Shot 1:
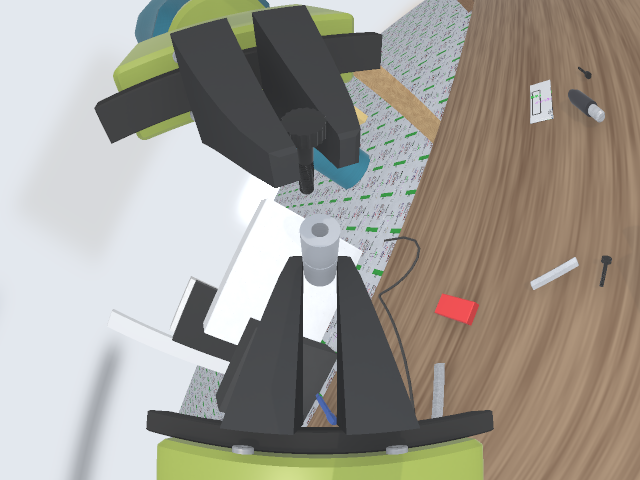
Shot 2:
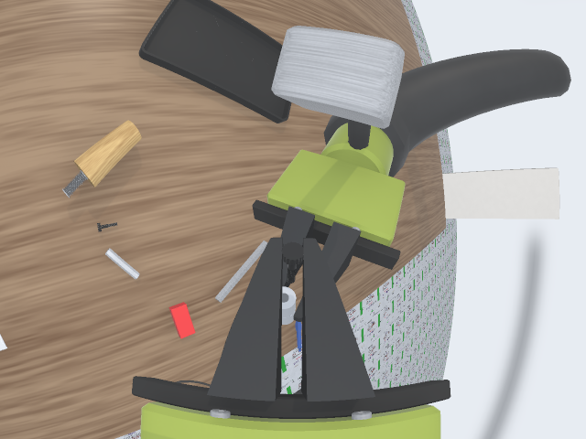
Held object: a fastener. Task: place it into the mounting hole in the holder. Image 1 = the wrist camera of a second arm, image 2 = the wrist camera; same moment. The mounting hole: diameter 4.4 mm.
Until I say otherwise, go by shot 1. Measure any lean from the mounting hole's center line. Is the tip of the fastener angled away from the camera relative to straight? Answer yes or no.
yes

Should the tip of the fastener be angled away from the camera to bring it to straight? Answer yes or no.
no

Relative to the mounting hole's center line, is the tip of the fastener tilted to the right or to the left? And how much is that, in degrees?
0°

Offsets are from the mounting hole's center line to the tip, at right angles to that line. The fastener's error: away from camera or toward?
Toward the camera.

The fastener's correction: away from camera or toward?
Away from the camera.

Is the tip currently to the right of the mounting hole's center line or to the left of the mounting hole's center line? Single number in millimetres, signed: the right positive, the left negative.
-2.7

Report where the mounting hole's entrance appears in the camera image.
[319, 229]

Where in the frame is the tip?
[306, 189]

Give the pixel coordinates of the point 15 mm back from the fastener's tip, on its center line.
[304, 133]

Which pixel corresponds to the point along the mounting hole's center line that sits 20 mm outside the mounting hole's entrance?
[319, 171]

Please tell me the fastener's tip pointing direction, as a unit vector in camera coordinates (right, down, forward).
[-0.01, 0.46, 0.89]

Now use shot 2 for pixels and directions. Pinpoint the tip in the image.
[291, 280]

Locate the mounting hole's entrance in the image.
[283, 297]

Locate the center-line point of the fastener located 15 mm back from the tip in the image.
[292, 255]

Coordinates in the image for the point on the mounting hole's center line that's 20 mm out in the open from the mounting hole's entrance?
[282, 276]

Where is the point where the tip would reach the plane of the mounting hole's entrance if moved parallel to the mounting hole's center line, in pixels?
[291, 297]

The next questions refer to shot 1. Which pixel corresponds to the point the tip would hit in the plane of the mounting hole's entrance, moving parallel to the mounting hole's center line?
[309, 234]
